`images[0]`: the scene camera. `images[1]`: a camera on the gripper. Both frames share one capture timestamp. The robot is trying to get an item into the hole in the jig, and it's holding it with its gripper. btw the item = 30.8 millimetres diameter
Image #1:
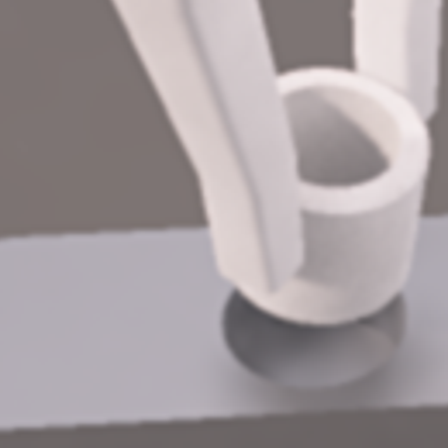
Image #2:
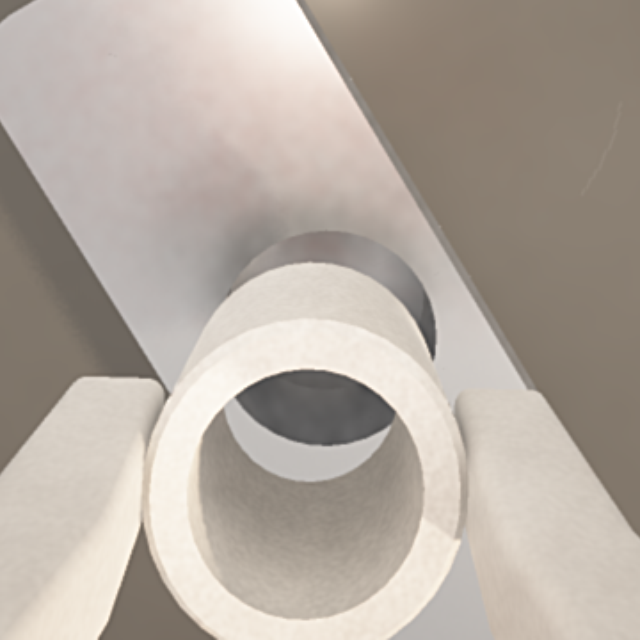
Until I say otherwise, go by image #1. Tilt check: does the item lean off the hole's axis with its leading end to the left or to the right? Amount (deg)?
7° left
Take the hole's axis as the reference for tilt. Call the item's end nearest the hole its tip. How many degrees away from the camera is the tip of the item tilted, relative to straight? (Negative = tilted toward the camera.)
5°
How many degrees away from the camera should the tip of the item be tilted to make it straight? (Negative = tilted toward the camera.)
-5°
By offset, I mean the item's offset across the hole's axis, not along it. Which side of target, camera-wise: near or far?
Far.
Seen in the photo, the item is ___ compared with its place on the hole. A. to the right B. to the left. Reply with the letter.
A
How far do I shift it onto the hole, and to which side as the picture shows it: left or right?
1.2 mm to the left
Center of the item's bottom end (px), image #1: [317, 250]
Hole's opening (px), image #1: [314, 317]
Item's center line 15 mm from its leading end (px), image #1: [324, 188]
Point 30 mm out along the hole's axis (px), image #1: [305, 187]
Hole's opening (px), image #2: [327, 338]
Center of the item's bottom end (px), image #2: [311, 388]
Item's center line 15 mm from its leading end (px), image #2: [308, 438]
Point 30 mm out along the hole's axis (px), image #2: [326, 464]
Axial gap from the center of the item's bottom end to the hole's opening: 14.2 mm
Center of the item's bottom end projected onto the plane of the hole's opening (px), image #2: [313, 338]
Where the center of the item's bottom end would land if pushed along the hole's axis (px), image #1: [321, 310]
